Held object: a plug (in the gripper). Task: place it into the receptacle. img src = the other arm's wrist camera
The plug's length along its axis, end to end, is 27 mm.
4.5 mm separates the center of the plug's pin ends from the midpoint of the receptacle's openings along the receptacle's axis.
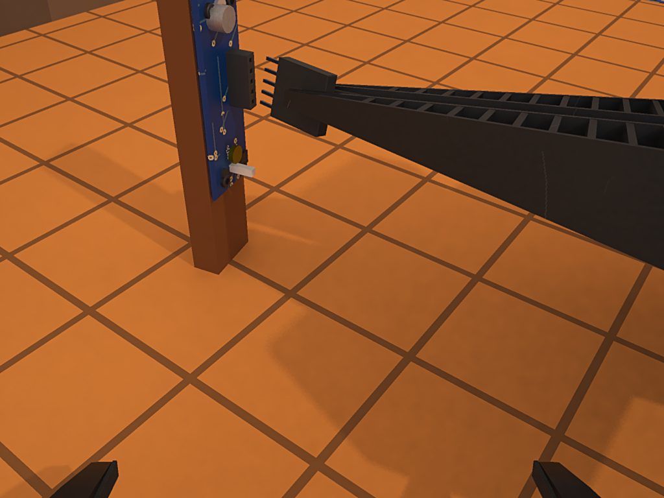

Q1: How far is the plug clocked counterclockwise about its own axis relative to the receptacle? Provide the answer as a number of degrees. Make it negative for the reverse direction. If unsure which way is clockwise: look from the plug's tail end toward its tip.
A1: -15

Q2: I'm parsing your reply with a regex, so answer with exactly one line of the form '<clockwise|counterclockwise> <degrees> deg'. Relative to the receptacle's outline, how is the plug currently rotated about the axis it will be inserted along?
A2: clockwise 15 deg

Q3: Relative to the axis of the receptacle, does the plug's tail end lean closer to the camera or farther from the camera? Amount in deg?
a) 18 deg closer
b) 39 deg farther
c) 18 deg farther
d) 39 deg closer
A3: a

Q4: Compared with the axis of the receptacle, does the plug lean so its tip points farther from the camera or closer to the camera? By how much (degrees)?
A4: Farther, 18 deg

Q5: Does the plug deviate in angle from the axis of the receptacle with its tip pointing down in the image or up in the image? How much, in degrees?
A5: Up, 8 deg

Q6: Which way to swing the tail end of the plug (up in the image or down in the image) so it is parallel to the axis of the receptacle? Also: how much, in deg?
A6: Up, 8 deg

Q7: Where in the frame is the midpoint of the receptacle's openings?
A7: (252, 81)

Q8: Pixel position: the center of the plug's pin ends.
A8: (264, 80)

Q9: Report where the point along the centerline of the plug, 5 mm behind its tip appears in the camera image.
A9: (274, 84)

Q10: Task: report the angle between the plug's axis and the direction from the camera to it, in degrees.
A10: 47 deg

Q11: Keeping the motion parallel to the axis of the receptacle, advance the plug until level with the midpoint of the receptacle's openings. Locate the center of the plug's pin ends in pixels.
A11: (251, 77)
